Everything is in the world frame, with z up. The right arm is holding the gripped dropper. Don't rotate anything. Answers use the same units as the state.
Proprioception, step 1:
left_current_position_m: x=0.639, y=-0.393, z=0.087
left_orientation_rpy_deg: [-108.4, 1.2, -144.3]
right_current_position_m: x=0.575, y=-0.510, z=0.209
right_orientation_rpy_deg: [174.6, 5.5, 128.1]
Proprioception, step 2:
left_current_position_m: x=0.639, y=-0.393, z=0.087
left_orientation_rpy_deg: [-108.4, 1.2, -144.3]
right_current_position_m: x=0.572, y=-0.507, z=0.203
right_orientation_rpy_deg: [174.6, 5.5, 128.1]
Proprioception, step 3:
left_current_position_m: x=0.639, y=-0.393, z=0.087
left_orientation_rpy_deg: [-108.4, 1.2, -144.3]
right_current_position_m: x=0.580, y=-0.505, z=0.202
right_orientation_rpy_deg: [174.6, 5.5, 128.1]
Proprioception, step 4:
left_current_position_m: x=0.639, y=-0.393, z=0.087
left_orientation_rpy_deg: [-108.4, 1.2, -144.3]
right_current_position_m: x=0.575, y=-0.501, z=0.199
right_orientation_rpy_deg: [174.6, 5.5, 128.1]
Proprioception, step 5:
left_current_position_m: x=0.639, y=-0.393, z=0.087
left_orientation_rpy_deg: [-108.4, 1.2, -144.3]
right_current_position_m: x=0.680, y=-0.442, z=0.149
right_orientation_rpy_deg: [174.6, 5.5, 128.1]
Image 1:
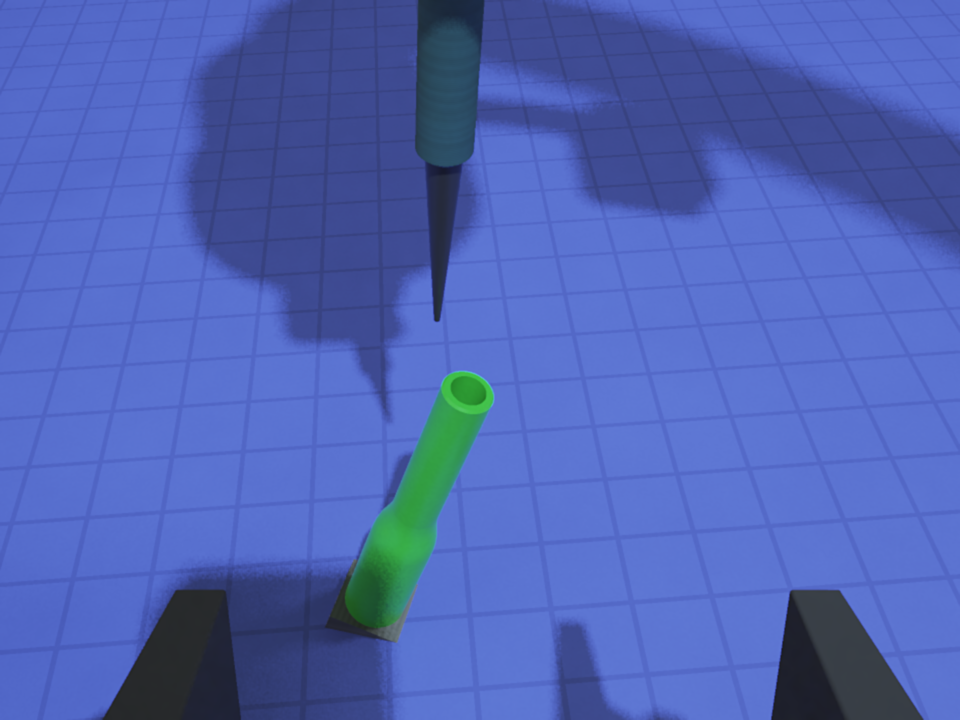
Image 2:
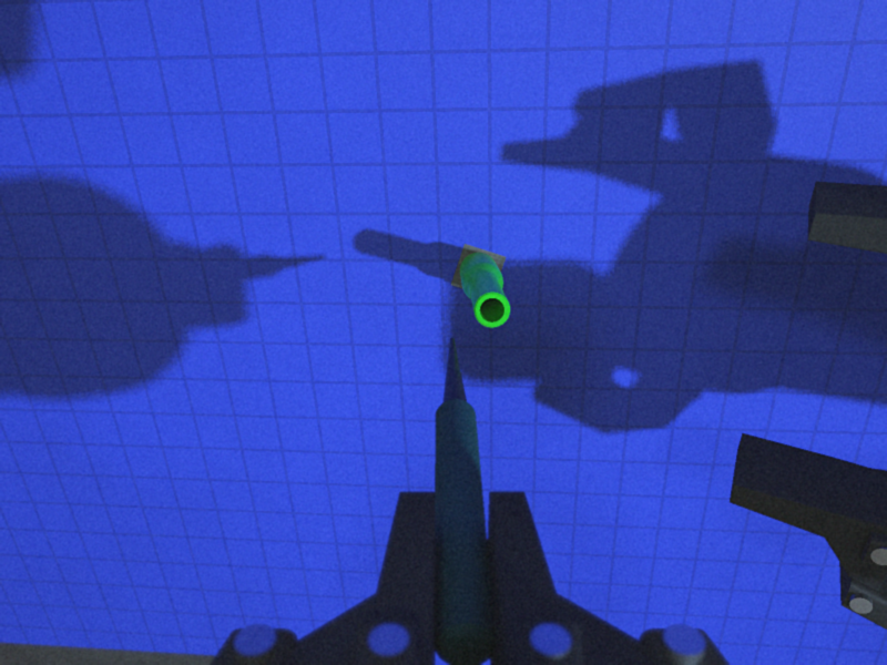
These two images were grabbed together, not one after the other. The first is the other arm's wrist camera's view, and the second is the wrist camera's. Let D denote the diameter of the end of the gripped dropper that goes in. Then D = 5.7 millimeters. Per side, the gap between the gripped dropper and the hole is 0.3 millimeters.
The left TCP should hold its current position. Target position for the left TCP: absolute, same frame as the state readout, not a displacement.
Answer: x=0.639, y=-0.393, z=0.087
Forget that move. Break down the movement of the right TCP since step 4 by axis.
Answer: x=0.105, y=0.059, z=-0.050
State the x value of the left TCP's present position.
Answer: 0.639
